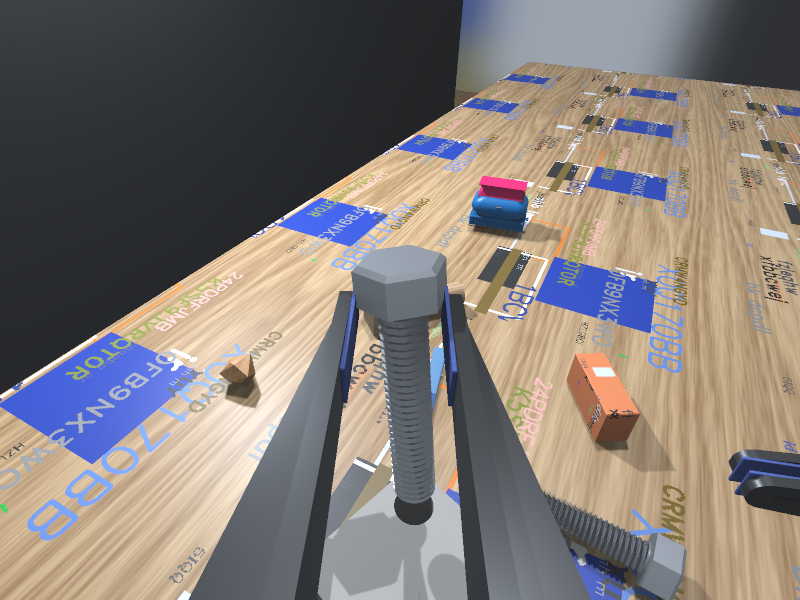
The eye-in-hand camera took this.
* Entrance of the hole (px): [413, 505]
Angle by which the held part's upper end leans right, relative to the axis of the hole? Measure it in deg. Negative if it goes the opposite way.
-5.8
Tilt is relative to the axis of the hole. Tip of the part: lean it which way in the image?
Left
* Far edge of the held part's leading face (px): [416, 472]
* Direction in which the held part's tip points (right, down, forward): [0.06, 0.90, 0.44]
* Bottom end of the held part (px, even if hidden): [414, 487]
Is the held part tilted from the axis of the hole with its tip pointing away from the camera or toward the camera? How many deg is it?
Toward, 10.6°
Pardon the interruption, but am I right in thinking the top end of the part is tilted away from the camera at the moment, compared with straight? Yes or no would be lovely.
Yes
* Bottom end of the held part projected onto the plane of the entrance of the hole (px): [412, 516]
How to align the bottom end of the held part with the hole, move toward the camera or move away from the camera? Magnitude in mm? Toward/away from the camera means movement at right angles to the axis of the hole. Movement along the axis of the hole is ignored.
Away, 5 mm
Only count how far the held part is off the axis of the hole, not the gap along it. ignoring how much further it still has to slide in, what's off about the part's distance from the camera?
it's too close
